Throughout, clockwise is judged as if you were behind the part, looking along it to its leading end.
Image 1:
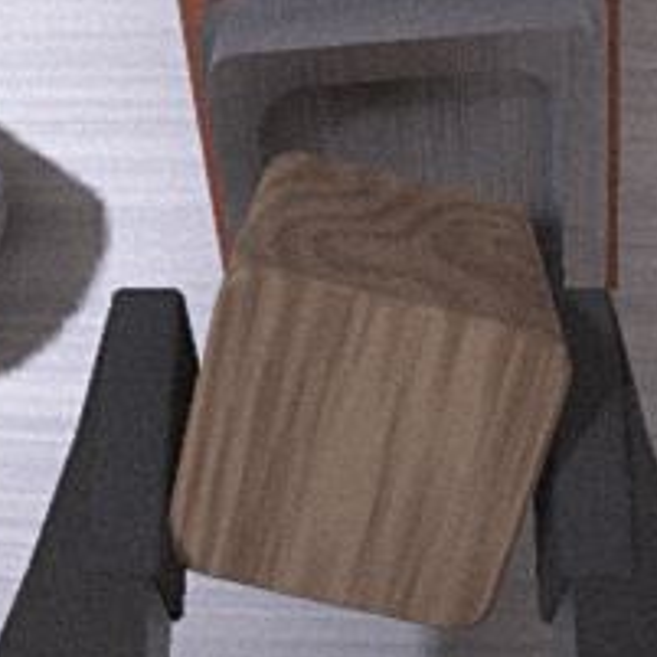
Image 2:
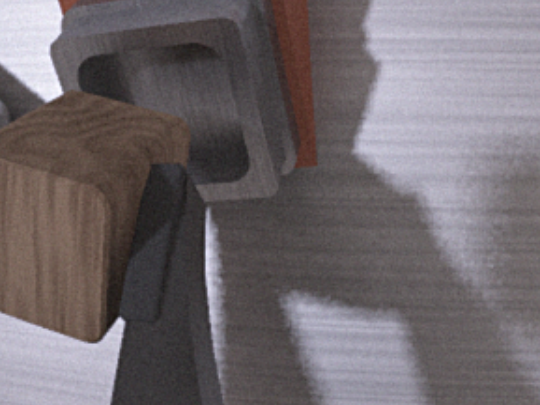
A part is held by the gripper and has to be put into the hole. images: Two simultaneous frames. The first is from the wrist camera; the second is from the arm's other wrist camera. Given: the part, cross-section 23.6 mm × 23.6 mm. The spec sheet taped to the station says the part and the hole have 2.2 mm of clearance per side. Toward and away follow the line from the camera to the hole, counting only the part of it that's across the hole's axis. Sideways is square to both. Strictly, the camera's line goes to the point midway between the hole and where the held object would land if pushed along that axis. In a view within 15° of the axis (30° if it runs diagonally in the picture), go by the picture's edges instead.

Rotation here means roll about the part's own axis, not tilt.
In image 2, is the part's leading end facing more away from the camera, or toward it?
Away
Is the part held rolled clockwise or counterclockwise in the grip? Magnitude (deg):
14 degrees clockwise
